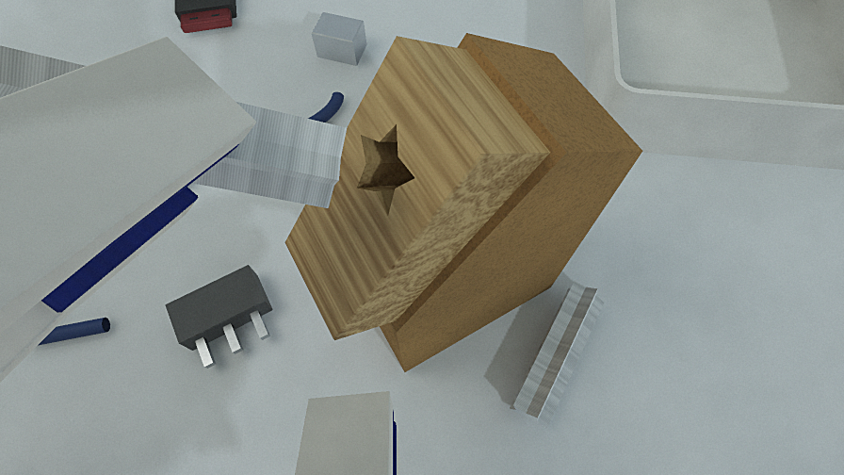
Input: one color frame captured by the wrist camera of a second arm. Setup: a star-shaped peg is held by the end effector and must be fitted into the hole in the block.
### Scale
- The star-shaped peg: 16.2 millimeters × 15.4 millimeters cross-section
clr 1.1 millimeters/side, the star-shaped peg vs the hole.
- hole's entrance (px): [382, 168]
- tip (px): [336, 165]
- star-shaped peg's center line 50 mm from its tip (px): [30, 99]
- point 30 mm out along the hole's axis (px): [254, 174]
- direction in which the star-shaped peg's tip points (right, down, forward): [0.94, 0.17, 0.30]
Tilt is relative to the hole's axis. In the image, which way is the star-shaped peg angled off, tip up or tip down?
Tip down
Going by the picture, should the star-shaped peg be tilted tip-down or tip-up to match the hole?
tip-up
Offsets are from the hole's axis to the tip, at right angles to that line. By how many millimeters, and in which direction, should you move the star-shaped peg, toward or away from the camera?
5 mm away from the camera
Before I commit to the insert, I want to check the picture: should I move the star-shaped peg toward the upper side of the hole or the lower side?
Move it toward the lower side in the picture.
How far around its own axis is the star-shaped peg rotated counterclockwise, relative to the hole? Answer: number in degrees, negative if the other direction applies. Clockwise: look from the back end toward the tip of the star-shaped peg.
-11
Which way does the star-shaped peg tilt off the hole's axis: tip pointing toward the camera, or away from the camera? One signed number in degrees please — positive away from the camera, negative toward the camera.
-28
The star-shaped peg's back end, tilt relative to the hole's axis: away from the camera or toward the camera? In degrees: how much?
away, 28°
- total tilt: 31°
